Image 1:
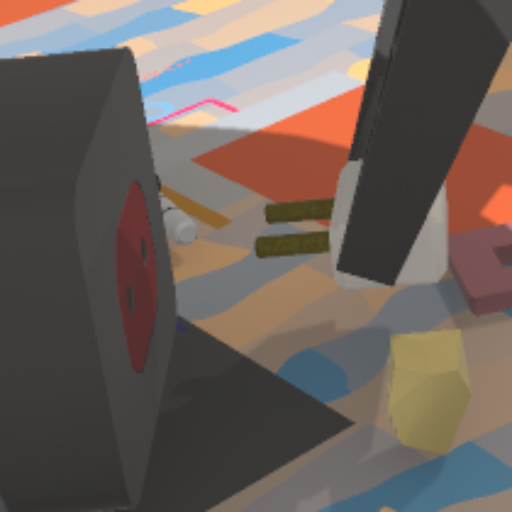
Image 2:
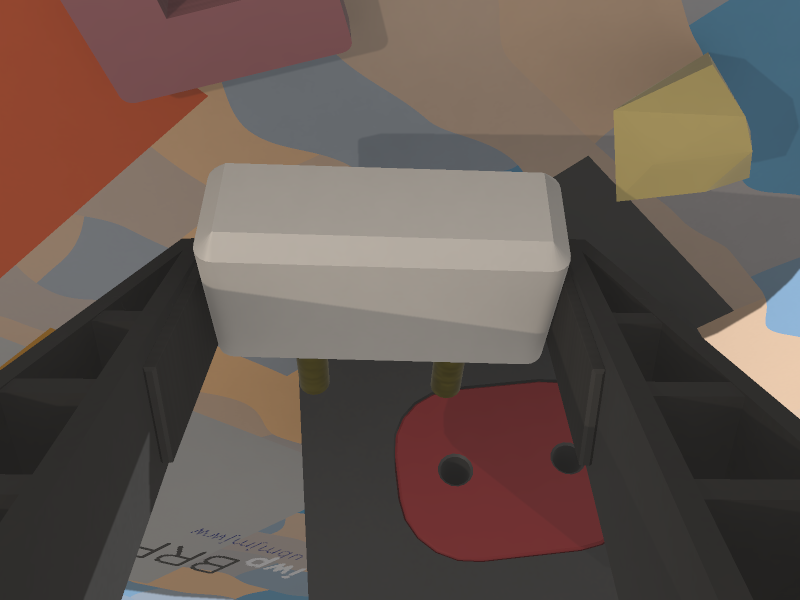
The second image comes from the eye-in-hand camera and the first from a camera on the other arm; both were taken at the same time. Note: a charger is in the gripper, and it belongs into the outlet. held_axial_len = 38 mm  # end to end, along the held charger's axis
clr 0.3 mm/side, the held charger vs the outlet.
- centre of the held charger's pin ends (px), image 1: x=261, y=230
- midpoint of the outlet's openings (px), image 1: x=137, y=274
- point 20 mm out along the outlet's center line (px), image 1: x=239, y=264
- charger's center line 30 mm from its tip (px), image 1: x=404, y=217
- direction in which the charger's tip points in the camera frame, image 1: [-1.00, 0.09, 0.04]
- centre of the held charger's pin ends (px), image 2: x=380, y=385
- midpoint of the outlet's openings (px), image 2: x=512, y=463
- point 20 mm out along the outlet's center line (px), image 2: x=527, y=404
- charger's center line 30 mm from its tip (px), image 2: x=383, y=252
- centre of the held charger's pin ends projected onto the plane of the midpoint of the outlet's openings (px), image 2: x=382, y=453
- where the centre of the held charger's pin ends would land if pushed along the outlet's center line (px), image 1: x=154, y=240
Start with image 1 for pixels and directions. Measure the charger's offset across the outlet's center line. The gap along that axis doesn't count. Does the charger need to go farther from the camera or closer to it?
Closer to the camera, by 20.7 mm.
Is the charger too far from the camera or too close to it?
Too far from the camera, by 20.7 mm.
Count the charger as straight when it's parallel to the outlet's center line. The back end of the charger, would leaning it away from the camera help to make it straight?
Yes
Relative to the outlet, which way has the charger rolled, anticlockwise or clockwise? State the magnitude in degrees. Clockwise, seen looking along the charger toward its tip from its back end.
clockwise, 7.1 degrees
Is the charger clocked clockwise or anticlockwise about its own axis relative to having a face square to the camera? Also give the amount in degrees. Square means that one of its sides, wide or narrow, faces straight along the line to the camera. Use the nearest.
anticlockwise, 20.9 degrees
